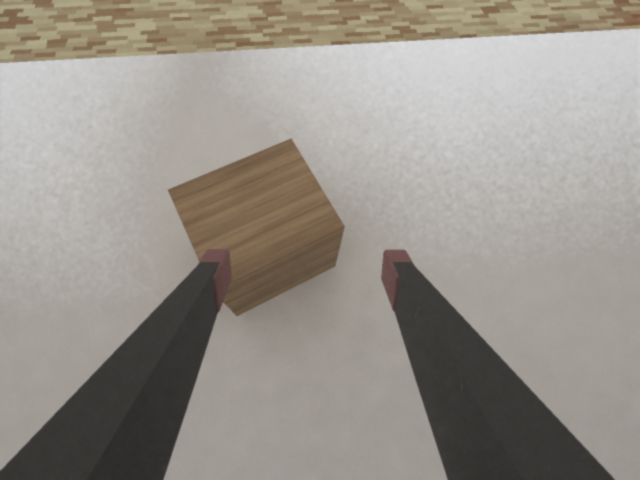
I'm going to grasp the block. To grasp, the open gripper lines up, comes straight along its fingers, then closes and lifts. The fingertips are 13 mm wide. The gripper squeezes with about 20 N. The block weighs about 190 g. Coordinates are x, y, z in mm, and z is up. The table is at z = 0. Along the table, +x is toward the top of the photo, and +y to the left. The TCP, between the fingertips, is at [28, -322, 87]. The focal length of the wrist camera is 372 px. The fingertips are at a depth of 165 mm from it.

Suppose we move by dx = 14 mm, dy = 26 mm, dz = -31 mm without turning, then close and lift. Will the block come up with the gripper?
No

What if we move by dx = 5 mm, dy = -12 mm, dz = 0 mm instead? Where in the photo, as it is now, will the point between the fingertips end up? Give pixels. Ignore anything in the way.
[334, 255]

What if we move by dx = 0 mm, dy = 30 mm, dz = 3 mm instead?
[237, 262]

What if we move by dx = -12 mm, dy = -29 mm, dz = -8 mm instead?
[370, 297]
